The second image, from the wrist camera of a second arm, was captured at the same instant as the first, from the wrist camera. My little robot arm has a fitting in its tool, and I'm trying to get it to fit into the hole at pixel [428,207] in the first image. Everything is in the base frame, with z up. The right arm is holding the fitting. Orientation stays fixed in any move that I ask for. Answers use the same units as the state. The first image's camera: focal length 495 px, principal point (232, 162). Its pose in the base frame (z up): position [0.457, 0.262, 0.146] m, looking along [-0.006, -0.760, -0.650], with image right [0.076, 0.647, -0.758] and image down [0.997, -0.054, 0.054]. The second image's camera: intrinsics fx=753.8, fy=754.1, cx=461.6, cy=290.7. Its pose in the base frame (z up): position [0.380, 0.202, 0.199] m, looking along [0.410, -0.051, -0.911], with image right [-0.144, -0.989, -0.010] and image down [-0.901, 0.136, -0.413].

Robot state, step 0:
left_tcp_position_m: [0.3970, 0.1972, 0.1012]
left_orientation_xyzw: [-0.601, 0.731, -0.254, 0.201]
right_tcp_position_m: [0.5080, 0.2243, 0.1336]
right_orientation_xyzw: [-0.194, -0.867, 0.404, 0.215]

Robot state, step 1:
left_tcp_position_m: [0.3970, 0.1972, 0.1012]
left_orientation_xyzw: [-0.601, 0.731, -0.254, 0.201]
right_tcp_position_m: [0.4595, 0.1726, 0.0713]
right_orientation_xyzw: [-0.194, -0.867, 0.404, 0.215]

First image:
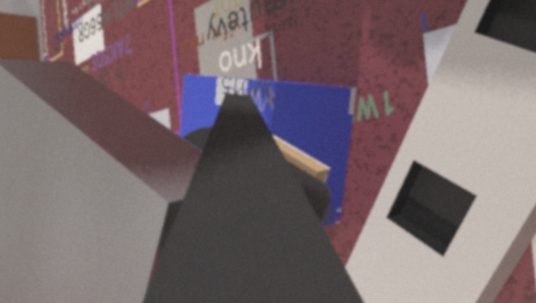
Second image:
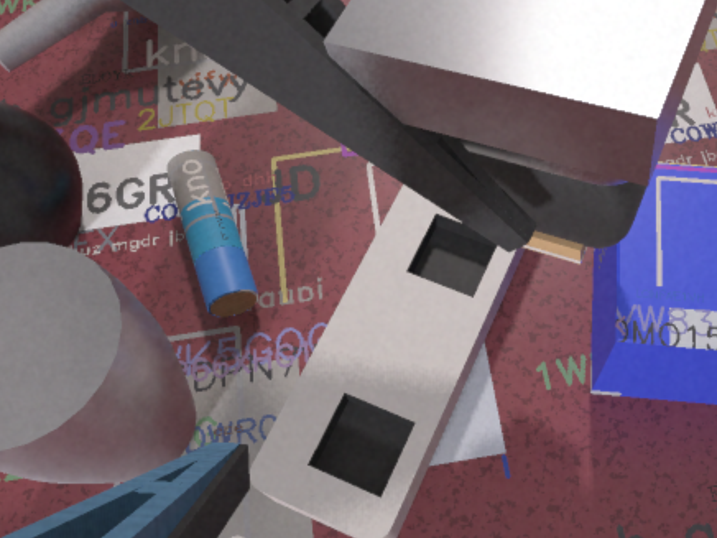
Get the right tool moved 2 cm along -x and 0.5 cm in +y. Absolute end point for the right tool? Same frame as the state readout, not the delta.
[0.4395, 0.1776, 0.0713]

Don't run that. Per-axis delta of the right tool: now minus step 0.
[-0.0485, -0.0517, -0.0623]
